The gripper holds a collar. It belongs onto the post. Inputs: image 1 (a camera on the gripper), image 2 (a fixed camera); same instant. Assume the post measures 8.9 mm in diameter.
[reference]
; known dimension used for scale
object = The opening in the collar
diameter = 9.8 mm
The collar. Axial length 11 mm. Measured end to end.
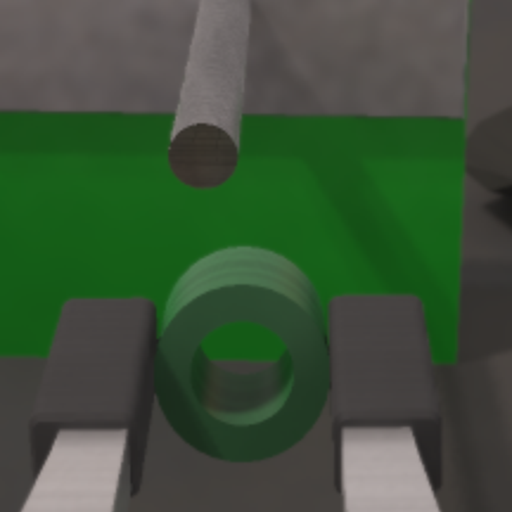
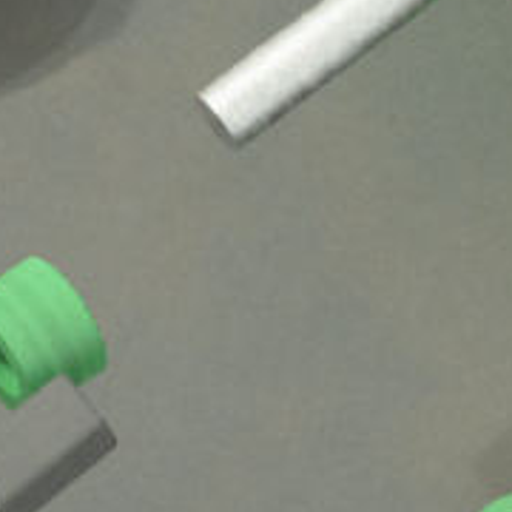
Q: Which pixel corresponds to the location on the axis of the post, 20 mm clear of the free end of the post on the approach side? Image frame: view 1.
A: (190, 237)
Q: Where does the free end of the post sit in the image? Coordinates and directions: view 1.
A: (202, 156)
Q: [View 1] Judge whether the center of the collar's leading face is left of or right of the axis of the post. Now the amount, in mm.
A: Right, 6.6 mm
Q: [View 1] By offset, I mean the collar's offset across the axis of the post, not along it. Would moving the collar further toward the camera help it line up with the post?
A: Yes
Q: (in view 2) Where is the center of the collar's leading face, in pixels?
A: (67, 314)
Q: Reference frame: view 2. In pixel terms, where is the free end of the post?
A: (215, 123)
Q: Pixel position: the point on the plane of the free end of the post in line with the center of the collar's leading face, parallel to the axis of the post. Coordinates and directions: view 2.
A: (250, 174)
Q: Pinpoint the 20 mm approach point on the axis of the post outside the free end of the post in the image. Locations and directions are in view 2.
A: (87, 219)
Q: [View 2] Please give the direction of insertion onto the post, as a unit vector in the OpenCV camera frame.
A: [0.75, -0.57, 0.33]
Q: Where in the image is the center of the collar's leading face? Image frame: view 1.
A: (244, 326)
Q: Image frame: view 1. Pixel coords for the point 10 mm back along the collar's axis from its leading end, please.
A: (242, 369)
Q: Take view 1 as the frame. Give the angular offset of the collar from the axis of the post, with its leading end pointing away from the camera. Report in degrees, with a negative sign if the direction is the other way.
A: 11
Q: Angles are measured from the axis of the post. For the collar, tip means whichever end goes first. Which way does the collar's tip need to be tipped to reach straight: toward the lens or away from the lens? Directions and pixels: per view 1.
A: Toward the lens, by 11°.
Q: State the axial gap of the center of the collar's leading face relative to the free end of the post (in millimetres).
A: 28.6 mm
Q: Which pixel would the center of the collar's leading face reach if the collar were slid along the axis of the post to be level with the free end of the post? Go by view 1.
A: (251, 194)
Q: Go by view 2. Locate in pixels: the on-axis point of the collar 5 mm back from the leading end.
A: (34, 336)
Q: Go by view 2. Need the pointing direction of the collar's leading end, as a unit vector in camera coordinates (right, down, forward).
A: [0.73, -0.48, 0.49]
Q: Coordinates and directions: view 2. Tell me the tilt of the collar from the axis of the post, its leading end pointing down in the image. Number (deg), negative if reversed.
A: 4
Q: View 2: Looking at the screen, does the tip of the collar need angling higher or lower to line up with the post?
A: Higher
